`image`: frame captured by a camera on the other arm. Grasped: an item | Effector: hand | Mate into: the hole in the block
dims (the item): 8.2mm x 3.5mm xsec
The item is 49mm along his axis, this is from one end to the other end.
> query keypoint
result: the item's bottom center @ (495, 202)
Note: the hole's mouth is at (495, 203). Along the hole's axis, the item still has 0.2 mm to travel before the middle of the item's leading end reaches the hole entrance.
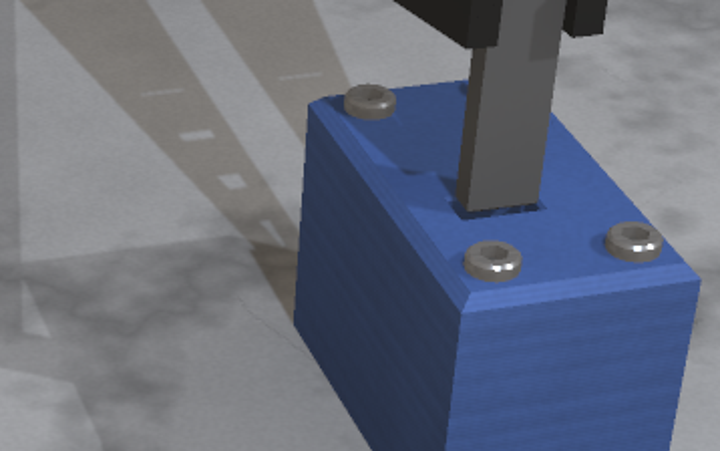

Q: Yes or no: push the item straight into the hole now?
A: Yes. It's lined up and straight, so slide it straight in.
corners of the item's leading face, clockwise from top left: (459, 201), (522, 193), (532, 204), (468, 212)
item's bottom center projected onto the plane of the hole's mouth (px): (495, 204)
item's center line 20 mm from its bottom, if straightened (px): (517, 31)
